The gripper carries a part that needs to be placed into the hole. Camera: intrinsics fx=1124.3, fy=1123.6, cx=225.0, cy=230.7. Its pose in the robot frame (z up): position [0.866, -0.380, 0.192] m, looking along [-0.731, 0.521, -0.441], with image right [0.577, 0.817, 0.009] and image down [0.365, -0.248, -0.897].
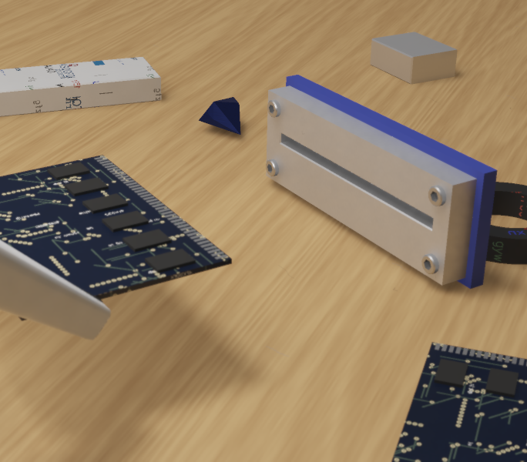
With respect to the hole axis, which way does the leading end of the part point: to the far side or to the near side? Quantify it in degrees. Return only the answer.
2 degrees to the near side
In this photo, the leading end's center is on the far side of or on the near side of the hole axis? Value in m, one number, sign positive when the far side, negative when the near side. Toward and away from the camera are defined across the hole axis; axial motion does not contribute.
-0.0176
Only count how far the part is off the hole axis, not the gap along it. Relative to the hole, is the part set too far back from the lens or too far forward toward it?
Too far forward toward the lens, 17.6 mm.
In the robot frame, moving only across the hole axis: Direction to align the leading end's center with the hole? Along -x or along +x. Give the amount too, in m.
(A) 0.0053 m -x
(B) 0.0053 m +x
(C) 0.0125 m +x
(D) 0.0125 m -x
D
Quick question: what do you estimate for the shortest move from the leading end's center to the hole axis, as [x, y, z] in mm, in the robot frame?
[-12.5, 0.8, -13.8]
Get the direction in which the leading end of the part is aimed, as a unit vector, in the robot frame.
[0.09, 1.00, 0.01]
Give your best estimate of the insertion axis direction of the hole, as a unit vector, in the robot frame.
[0.07, 1.00, 0.00]
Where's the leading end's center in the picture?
(161, 203)
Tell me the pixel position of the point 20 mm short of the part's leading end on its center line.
(100, 218)
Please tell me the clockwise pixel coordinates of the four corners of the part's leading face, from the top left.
(105, 156), (228, 255), (228, 260), (106, 161)
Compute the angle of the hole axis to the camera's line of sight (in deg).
55
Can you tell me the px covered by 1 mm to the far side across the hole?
1.7
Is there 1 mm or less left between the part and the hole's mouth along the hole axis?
No
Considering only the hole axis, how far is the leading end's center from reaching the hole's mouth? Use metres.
0.0810 m
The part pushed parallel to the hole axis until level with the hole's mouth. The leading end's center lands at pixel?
(374, 152)
